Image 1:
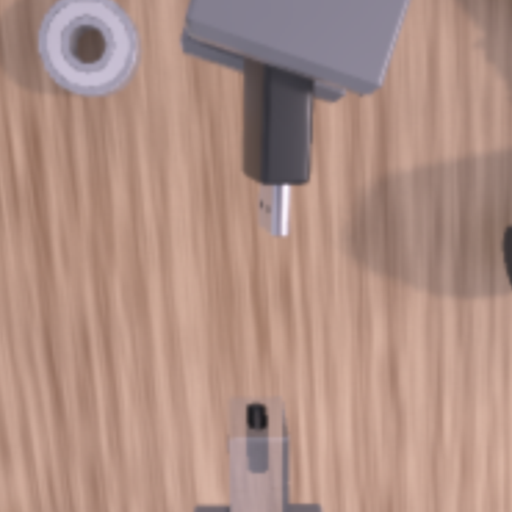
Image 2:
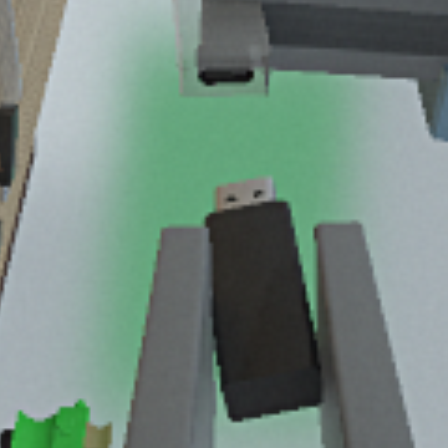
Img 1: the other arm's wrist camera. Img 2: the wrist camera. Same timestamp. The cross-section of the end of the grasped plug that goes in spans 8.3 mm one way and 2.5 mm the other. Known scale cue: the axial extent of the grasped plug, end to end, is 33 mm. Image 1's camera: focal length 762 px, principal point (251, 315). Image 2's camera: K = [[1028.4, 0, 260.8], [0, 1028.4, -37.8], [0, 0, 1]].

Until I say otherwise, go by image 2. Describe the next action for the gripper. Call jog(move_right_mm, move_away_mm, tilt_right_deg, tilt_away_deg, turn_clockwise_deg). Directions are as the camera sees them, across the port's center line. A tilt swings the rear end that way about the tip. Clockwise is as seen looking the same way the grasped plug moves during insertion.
jog(-0.3, 2.3, 0, 2, 12)
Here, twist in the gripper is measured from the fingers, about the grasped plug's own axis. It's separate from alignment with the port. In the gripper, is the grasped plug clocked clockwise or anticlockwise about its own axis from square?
anticlockwise
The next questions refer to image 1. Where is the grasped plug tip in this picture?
(273, 231)
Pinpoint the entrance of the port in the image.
(257, 415)
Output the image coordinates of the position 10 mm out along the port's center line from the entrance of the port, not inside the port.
(256, 352)
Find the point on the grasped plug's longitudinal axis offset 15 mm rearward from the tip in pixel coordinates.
(276, 117)
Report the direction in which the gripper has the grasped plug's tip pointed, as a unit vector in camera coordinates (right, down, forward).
[-0.02, 0.95, 0.31]
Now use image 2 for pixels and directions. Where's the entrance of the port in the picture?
(226, 76)
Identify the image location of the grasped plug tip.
(243, 186)
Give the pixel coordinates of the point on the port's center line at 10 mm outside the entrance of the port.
(231, 117)
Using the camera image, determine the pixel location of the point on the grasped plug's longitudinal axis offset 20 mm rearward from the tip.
(260, 300)
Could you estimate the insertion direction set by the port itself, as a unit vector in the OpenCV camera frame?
[-0.12, -0.51, 0.85]
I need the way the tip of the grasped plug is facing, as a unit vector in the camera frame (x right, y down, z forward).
[-0.11, -0.49, 0.87]
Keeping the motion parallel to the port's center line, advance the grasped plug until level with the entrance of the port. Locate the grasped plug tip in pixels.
(225, 65)
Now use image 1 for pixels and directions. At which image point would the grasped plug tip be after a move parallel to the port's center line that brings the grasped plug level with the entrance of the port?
(273, 415)
